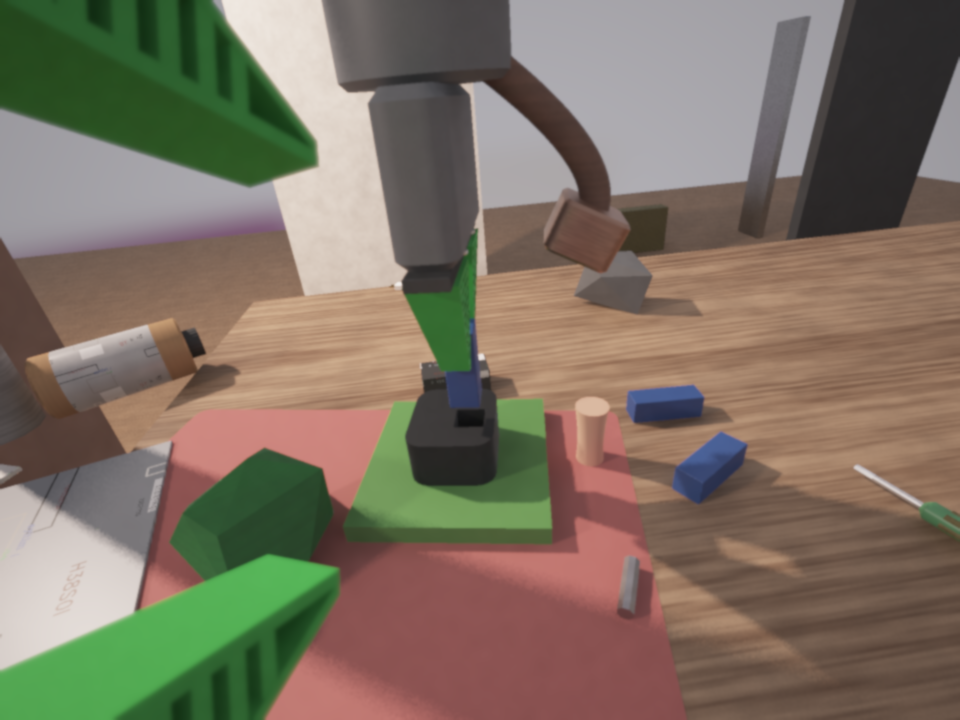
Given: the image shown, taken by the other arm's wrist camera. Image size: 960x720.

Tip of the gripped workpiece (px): (466, 398)
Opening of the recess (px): (469, 418)
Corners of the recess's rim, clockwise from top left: (456, 409), (485, 409), (483, 427), (453, 427)
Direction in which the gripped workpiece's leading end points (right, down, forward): [0.08, 0.83, 0.56]
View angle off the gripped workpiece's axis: 51.8°
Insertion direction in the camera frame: [0.08, 0.87, 0.49]
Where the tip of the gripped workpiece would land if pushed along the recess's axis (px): (468, 420)
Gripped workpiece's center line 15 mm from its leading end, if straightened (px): (463, 376)
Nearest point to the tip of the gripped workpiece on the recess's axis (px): (467, 396)
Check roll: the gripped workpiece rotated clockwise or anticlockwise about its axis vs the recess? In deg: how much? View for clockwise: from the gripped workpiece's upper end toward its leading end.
Clockwise, 0.2°
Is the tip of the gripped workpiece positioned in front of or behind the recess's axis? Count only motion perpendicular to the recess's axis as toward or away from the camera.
In front
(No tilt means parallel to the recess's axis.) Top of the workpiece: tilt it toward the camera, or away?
Away
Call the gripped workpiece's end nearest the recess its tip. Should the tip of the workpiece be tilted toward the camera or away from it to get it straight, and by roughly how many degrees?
Toward the camera, 4.3°
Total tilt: 4.3°
